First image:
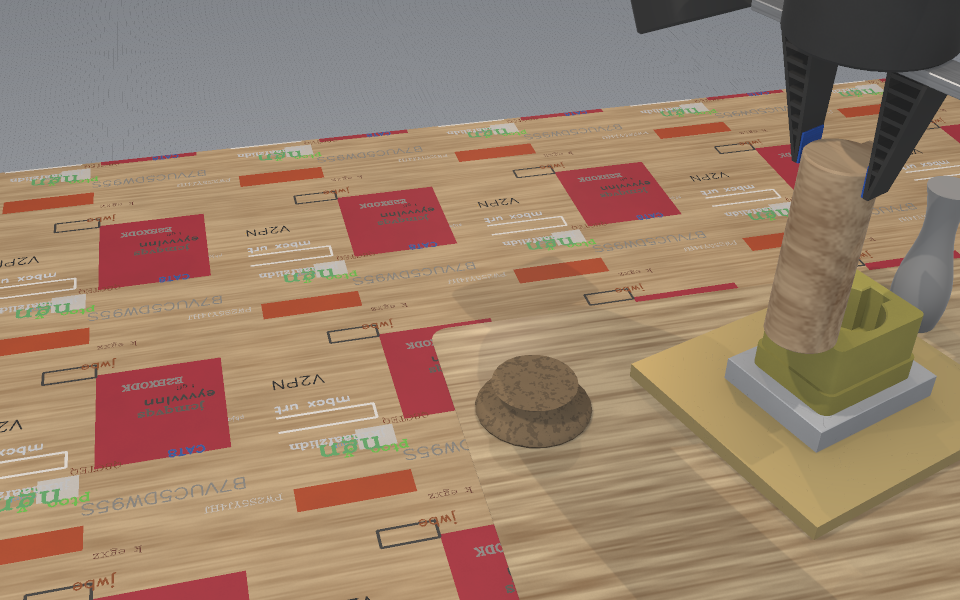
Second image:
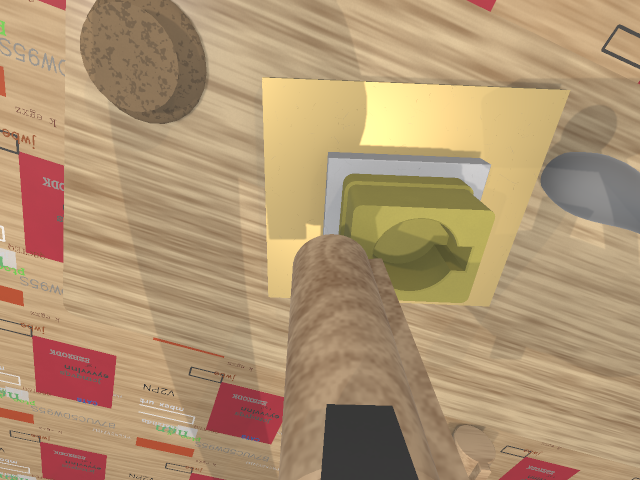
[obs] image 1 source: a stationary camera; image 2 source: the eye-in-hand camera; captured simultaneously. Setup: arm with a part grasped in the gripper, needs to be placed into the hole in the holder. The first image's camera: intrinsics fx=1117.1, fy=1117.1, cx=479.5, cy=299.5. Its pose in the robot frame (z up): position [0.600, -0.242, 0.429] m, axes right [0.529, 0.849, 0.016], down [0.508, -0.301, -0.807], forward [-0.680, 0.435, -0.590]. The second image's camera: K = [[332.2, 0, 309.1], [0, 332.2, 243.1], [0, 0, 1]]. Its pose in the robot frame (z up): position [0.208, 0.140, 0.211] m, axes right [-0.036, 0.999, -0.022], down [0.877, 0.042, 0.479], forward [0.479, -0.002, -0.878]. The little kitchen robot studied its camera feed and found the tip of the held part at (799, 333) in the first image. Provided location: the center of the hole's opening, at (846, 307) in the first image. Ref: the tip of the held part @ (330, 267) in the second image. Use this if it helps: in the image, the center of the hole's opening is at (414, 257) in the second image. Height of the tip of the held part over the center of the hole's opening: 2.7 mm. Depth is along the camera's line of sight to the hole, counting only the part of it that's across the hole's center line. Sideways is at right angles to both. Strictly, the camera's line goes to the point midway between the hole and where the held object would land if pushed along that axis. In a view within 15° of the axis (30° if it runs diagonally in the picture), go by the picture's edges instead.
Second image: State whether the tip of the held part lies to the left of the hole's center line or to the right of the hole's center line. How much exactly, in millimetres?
Left, 41 mm
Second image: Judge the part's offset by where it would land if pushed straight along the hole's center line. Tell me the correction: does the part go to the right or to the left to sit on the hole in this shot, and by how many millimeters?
To the right, 41 millimeters
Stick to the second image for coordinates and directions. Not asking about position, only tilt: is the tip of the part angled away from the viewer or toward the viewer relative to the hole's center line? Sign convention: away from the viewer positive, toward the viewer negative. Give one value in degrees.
0
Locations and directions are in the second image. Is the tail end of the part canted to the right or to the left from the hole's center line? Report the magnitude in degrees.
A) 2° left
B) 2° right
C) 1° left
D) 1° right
B
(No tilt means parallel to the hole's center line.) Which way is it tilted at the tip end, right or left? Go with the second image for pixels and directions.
left
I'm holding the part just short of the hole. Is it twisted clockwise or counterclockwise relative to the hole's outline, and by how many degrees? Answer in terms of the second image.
Counterclockwise, 3 degrees.
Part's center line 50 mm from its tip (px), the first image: (819, 252)
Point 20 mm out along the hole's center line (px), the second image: (426, 281)
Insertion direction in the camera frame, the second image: [0.02, -0.48, 0.88]
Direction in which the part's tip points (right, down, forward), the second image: [-0.01, -0.47, 0.88]
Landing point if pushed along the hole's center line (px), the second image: (330, 264)
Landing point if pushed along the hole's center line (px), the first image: (798, 337)
